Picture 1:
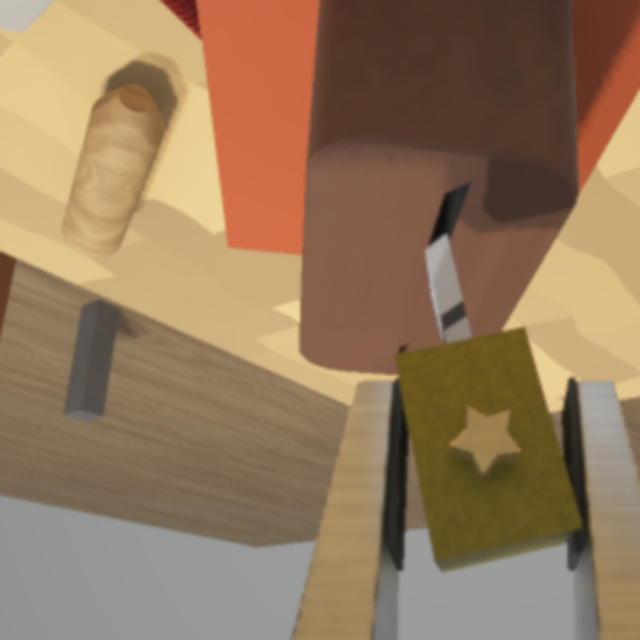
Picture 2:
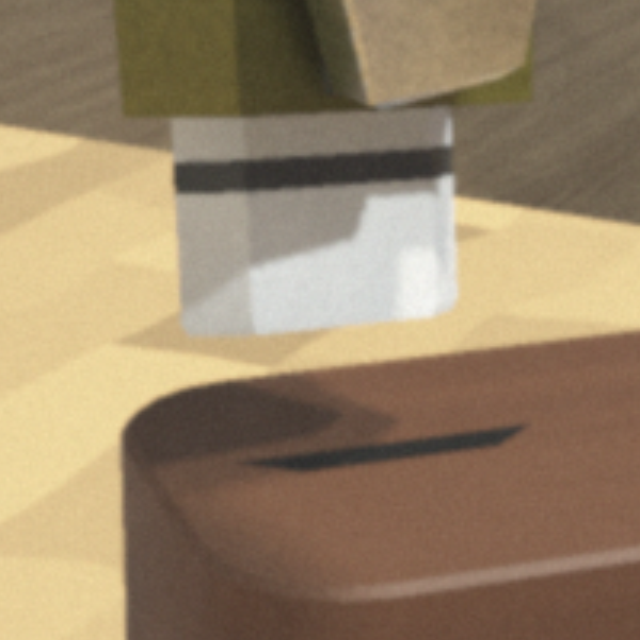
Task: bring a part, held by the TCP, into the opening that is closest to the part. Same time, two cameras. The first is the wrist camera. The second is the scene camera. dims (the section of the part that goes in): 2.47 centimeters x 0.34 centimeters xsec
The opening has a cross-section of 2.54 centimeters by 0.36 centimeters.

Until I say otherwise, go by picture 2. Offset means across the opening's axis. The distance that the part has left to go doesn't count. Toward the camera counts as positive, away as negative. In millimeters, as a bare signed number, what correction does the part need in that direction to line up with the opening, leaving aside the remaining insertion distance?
-3.8
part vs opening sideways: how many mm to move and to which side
4.6 mm, right
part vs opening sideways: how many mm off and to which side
4.6 mm, left
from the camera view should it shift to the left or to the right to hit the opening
to the right
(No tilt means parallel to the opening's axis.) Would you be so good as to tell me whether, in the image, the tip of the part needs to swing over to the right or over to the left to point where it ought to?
It needs to swing 3° over to the left.
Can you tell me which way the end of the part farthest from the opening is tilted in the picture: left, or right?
Left
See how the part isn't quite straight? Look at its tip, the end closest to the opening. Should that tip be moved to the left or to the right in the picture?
Left
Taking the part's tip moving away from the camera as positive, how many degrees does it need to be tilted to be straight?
14°
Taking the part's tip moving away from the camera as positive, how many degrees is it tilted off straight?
-14°
